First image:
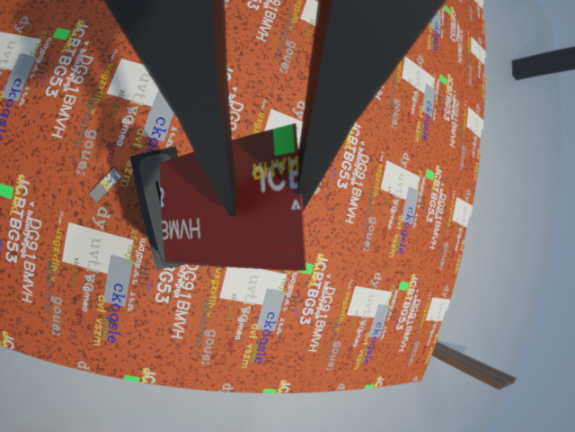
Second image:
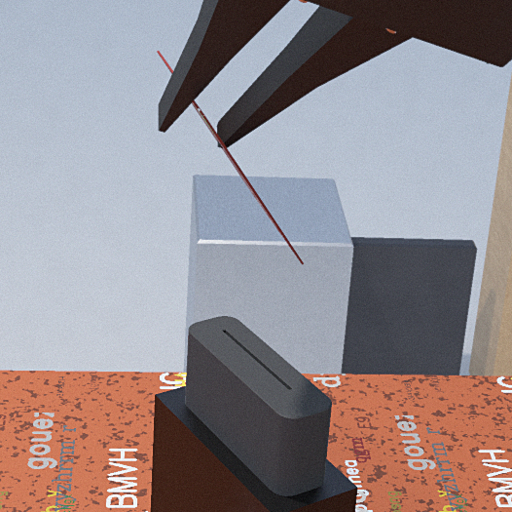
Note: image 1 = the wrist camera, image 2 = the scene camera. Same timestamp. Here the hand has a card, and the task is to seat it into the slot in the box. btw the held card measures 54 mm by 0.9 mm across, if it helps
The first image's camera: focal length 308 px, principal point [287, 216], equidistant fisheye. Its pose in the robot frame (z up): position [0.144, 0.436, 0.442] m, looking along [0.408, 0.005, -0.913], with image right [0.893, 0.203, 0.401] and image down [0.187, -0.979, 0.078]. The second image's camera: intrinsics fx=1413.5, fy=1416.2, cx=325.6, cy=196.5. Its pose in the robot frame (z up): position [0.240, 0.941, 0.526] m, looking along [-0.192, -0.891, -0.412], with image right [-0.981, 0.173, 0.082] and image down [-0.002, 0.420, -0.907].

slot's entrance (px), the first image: [164, 217]
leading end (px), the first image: [161, 212]
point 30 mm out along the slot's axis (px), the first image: [165, 221]
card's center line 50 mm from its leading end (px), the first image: [227, 204]
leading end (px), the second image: [278, 228]
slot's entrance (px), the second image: [256, 358]
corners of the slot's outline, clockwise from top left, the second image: [223, 331], [226, 330], [291, 387], [288, 388]
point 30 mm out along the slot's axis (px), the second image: [260, 297]
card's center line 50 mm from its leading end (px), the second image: [223, 146]
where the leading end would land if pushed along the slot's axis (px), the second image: [267, 367]
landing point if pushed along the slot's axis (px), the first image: [161, 206]

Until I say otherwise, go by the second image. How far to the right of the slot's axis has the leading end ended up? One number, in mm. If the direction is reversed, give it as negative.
5

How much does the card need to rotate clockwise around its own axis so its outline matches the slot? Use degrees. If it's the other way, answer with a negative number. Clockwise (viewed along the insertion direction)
-12.3

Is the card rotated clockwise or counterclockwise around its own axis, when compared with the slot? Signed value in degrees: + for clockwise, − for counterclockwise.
12.3

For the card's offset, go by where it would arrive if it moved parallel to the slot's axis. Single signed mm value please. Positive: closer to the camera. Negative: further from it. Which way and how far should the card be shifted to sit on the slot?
-7

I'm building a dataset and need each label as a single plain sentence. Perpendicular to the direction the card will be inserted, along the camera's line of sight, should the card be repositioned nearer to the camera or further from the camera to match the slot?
It should be repositioned further from the camera.

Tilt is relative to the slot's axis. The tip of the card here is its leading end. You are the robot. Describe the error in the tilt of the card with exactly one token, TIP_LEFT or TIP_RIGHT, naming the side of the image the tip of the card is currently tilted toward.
TIP_RIGHT

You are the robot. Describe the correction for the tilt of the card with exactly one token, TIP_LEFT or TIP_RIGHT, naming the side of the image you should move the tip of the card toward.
TIP_LEFT

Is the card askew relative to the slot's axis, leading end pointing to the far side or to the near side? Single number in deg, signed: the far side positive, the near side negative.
20.9
